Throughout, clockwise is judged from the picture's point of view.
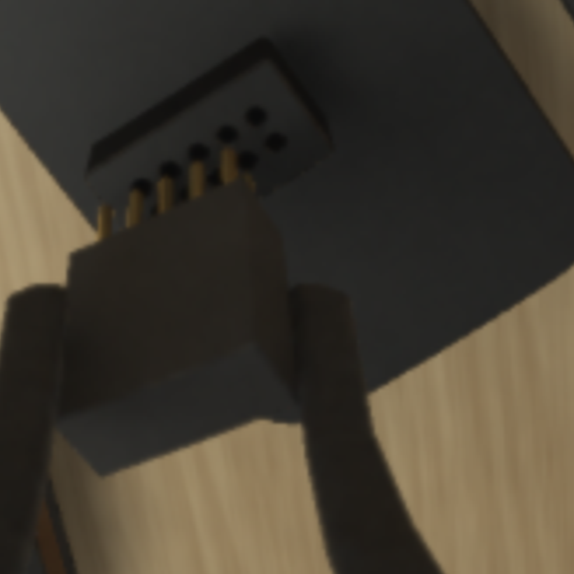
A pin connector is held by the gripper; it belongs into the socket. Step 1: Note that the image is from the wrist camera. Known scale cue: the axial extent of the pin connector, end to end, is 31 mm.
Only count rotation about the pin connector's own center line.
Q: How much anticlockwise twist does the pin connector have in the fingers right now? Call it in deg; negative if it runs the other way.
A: 30
